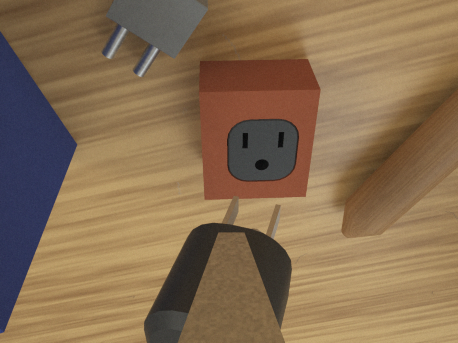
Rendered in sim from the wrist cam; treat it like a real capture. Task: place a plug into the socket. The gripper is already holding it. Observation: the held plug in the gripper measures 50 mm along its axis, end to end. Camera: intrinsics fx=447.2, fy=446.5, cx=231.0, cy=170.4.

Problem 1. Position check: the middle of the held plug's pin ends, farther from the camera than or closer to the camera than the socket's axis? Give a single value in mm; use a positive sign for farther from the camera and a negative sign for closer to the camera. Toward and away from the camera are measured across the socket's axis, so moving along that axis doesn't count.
0.5
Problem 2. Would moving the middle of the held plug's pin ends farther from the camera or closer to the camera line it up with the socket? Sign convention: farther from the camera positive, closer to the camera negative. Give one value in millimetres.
-0.5
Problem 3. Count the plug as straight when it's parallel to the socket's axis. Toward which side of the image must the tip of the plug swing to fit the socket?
Left
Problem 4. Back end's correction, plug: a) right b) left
a
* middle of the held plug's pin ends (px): (256, 219)
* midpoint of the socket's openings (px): (262, 151)
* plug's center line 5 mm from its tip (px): (252, 231)
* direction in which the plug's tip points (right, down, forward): [0.29, -0.60, 0.74]
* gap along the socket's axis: 33.0 mm
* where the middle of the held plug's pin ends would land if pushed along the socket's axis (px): (248, 155)
